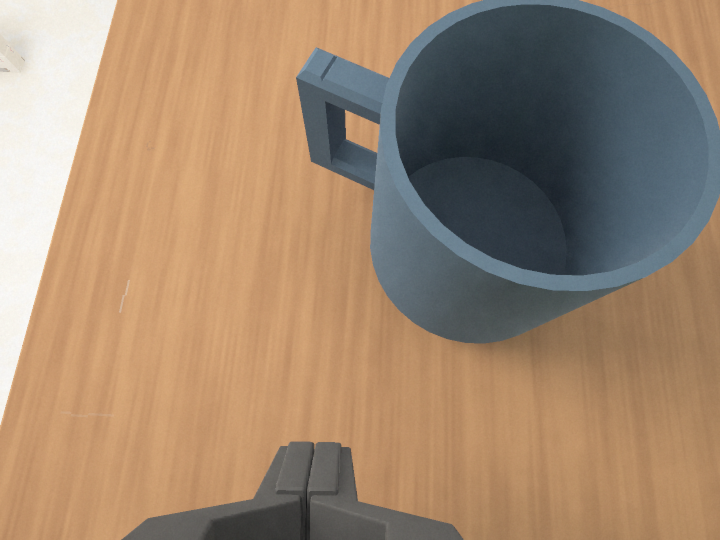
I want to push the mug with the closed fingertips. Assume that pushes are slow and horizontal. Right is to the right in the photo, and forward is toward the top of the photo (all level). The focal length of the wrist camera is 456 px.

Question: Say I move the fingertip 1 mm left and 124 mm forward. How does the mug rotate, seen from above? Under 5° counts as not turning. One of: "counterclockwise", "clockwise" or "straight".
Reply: clockwise

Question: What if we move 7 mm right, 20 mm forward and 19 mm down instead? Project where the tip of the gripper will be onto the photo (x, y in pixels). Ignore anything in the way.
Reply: [343, 401]

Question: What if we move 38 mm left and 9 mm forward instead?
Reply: [170, 443]

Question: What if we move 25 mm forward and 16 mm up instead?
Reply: [312, 378]
